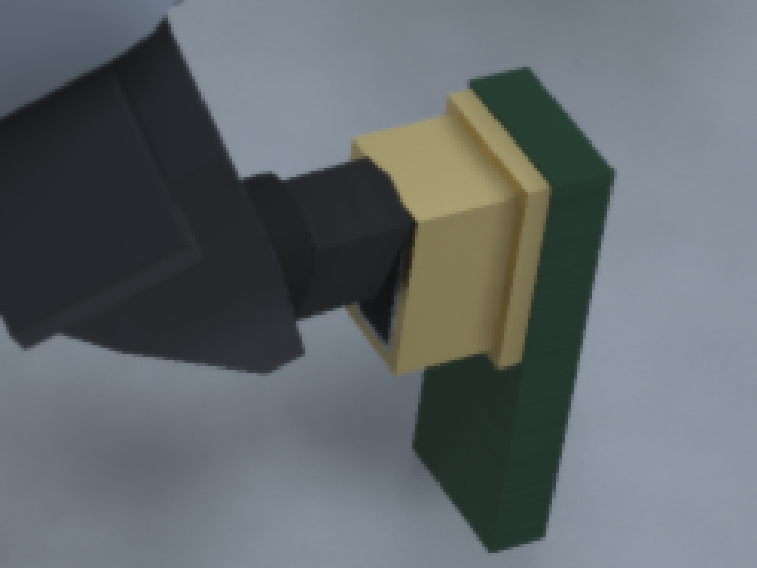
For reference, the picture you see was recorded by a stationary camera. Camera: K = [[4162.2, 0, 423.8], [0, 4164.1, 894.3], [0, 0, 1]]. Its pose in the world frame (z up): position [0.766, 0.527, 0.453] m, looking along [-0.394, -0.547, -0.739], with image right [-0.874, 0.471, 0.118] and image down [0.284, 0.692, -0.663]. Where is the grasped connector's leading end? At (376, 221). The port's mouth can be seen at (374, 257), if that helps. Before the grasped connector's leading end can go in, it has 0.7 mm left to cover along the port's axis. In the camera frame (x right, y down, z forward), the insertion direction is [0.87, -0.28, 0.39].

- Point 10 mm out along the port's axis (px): (310, 273)
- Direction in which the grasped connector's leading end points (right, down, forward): [0.88, -0.31, 0.36]
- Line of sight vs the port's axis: 65 deg
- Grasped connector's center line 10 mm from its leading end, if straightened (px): (312, 237)
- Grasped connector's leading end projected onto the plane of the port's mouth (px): (380, 220)
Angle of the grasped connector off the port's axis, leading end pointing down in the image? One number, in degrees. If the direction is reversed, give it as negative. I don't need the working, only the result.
-2
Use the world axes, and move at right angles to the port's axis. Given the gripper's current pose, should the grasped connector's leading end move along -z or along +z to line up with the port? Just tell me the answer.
-z
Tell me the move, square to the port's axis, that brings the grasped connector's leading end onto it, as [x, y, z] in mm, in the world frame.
[0.0, -0.2, -6.8]
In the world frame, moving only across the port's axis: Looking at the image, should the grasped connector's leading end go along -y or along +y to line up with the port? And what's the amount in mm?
0.2 mm -y
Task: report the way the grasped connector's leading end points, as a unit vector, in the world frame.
[-1.00, 0.00, 0.04]
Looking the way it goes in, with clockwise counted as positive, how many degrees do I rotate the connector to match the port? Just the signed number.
-22
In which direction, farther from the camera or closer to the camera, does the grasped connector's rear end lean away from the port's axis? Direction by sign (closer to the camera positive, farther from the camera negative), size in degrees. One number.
-2
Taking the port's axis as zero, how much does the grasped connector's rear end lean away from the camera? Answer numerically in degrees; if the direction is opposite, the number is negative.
+2
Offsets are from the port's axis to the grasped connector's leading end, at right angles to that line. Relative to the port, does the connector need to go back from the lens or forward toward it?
Back from the lens, 4.9 mm.
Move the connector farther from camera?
Yes
